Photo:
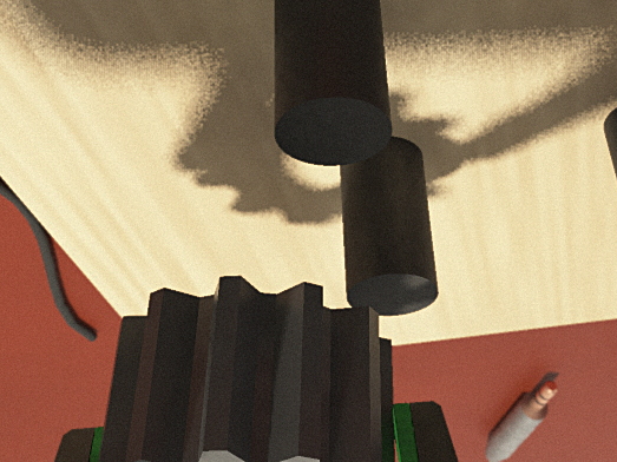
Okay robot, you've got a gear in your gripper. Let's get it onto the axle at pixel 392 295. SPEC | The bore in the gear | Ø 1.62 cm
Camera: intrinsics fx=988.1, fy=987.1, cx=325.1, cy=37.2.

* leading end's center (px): (256,339)
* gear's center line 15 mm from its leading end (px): (249,445)
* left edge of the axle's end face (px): (346,297)
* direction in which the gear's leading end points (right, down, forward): [0.02, -0.75, 0.66]
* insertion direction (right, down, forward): [-0.03, -0.75, 0.66]
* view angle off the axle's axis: 64 deg

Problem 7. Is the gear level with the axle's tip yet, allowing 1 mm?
no
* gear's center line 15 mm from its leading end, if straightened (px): (254,445)

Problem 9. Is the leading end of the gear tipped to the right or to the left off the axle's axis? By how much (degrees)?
right, 3 deg

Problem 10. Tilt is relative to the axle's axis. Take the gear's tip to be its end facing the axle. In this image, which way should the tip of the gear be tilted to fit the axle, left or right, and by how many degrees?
Left, 3 degrees

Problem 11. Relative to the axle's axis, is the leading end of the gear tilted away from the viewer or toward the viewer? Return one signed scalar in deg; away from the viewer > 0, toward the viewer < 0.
0
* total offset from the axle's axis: 0.0204 m
